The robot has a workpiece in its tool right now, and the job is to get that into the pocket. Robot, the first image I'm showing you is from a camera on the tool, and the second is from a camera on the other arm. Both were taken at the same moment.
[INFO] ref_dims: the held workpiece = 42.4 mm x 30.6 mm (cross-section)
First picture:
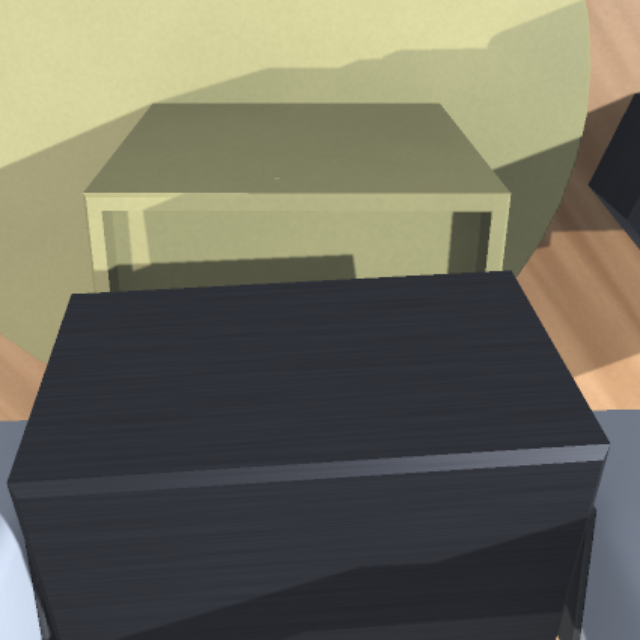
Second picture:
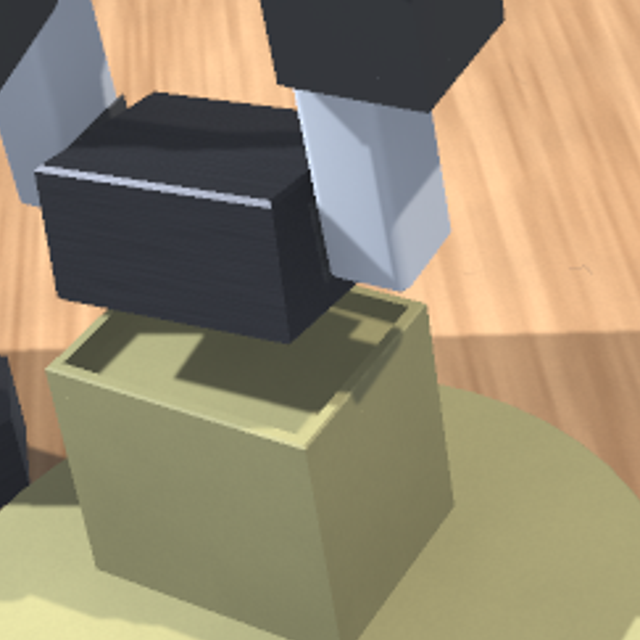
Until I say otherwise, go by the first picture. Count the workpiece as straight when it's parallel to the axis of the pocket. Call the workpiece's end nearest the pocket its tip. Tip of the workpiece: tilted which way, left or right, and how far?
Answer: 4° to the left

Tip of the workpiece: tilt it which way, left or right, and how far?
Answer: 4° to the right

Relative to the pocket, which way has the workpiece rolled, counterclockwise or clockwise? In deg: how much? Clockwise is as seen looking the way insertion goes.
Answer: counterclockwise, 1°

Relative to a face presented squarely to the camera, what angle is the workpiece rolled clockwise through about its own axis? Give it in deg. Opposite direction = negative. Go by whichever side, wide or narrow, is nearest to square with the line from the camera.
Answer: 3

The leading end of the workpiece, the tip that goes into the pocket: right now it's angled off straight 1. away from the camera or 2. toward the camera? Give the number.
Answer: 2

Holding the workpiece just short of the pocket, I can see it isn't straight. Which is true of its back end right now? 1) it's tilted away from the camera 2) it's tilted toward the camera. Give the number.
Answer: 1
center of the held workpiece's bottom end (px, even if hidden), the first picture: [296, 393]
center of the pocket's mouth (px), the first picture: [296, 334]
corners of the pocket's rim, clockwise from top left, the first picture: [101, 210], [492, 211], [467, 443], [125, 441]
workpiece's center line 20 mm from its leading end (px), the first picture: [313, 570]
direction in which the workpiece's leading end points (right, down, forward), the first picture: [-0.06, -0.48, 0.87]
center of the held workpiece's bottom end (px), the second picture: [227, 277]
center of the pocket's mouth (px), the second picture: [236, 334]
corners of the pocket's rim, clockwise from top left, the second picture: [62, 362], [180, 247], [409, 306], [300, 435]
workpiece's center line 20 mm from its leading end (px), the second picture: [209, 158]
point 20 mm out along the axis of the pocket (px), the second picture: [215, 229]
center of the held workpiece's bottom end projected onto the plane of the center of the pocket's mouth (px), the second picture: [238, 332]
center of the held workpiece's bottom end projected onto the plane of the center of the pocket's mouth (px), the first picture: [296, 338]
